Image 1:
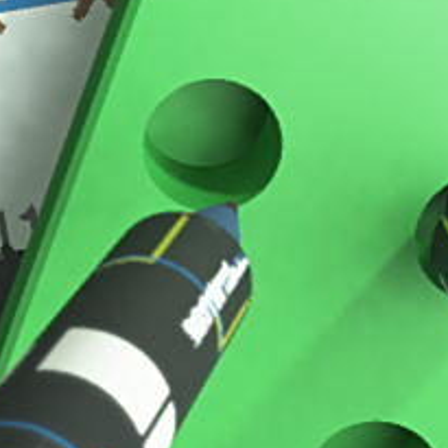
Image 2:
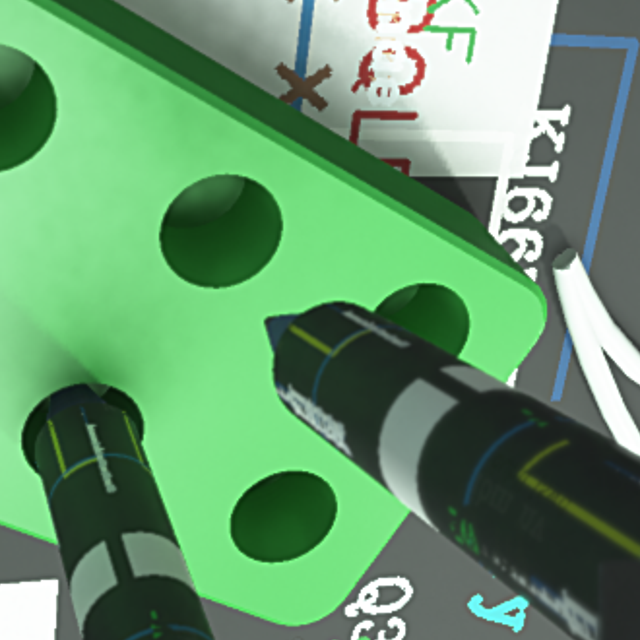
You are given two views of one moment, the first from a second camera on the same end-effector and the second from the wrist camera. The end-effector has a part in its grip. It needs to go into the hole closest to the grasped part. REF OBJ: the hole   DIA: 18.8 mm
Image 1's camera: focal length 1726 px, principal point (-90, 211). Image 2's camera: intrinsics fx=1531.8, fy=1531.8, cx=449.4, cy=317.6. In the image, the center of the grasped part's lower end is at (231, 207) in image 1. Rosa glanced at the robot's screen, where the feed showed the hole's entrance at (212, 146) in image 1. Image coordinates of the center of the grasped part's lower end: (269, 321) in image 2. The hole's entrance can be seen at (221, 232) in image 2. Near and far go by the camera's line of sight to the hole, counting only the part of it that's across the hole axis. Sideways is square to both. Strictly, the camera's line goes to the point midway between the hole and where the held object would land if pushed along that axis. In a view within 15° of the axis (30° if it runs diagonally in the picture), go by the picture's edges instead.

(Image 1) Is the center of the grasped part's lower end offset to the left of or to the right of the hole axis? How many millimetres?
Right, 0.8 mm

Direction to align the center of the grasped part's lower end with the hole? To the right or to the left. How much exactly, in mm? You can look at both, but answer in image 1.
Left, 0.8 mm

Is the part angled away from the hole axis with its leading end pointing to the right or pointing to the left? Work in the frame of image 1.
Right

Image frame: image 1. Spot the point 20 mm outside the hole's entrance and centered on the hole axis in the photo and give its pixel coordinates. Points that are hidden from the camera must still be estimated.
(221, 190)

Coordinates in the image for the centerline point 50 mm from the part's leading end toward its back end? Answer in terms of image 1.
(116, 370)

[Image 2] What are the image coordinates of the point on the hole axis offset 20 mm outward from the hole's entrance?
(256, 292)

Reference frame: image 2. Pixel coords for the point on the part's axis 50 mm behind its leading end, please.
(416, 418)

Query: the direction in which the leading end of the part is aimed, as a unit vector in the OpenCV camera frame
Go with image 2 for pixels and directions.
[-0.41, -0.20, 0.89]

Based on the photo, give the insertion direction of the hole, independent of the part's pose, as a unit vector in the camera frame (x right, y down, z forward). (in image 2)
[-0.36, -0.46, 0.81]

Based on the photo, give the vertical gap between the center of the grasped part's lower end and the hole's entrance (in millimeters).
27.1 mm

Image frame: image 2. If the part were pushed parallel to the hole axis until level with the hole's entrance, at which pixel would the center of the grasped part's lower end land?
(221, 236)

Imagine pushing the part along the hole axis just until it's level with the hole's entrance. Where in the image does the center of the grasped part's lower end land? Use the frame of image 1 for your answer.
(218, 145)
